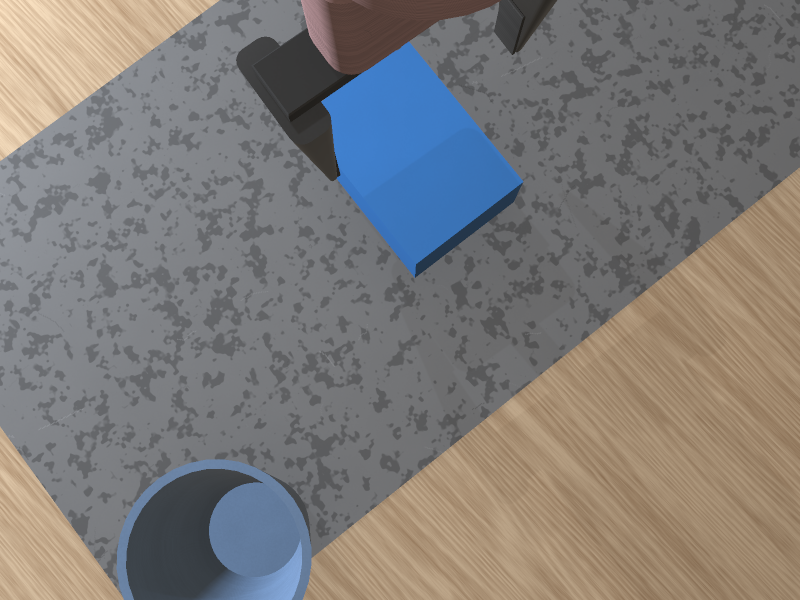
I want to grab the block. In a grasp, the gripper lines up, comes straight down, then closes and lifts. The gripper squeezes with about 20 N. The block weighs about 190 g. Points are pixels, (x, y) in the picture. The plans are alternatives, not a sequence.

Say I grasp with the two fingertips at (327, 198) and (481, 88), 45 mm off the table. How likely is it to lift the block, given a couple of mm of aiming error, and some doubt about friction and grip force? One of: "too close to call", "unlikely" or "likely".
unlikely

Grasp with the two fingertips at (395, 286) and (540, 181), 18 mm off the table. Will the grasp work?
Yes

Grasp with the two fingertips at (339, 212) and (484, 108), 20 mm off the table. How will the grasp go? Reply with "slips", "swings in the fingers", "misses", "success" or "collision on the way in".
success

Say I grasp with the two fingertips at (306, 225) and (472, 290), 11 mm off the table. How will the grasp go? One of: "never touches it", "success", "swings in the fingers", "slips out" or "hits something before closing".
slips out

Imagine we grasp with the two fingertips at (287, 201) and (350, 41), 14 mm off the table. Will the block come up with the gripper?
No.

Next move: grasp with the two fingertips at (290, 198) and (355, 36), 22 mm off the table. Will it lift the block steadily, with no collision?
No.

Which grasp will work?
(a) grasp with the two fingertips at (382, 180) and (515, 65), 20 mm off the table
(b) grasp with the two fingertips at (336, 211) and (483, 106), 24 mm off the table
(b)

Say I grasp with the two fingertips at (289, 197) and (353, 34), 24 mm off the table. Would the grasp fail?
Yes.
